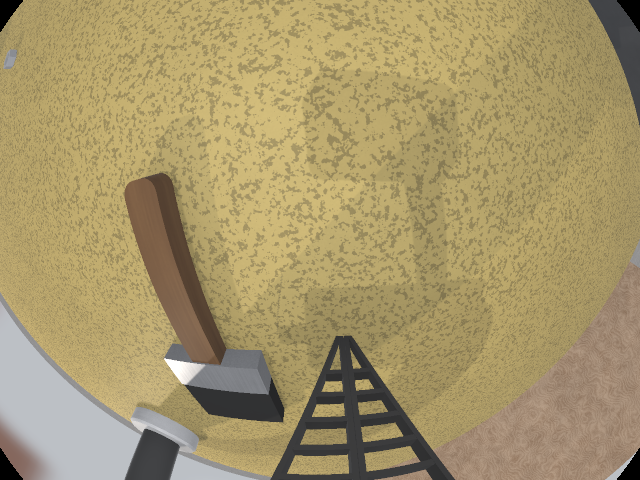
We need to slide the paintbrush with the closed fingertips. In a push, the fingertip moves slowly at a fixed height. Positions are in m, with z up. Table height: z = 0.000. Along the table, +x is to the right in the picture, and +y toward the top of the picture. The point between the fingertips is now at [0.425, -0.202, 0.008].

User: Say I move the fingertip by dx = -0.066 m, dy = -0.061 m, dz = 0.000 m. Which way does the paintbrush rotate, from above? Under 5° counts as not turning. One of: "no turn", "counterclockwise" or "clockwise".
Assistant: clockwise

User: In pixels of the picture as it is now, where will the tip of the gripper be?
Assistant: [235, 395]

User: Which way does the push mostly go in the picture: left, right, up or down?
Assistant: left

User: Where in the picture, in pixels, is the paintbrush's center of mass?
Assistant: [213, 363]

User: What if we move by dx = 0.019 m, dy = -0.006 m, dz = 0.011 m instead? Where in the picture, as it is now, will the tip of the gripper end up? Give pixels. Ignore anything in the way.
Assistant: [385, 362]

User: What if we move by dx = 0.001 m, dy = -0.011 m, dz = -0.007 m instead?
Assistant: [343, 344]

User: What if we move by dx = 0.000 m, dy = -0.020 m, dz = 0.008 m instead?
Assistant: [342, 377]

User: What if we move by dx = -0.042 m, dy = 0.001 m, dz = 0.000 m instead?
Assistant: [251, 335]
